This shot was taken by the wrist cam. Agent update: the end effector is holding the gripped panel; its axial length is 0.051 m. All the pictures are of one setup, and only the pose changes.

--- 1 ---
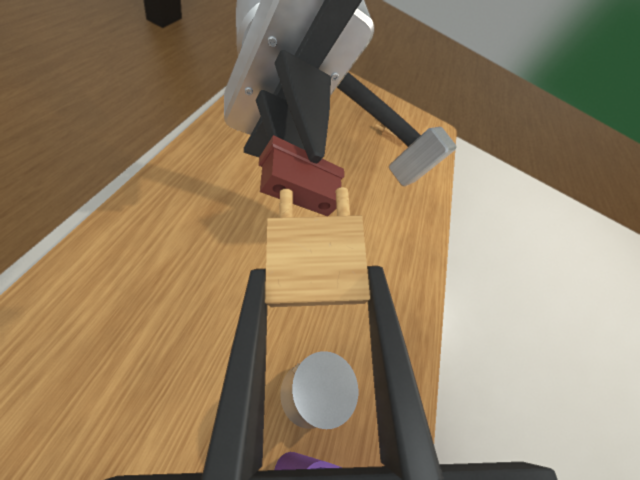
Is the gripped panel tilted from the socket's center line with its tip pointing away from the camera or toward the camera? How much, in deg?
11 degrees toward
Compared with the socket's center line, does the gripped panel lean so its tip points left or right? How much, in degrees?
1 degree left
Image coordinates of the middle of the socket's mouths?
[302, 197]
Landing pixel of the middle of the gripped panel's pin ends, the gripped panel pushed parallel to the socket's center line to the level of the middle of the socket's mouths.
[313, 185]

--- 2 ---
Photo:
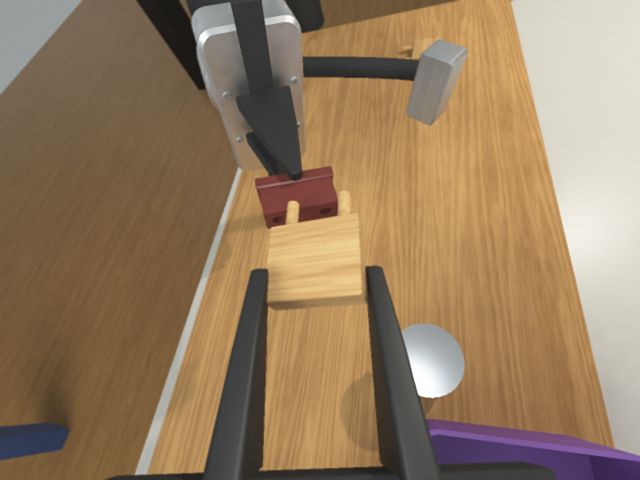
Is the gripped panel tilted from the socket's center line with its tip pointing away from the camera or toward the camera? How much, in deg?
2 degrees away
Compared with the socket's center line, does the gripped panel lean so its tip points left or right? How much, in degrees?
14 degrees right
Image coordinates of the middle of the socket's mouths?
[302, 215]
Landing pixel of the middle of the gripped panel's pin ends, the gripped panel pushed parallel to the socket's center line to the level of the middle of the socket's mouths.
[316, 193]
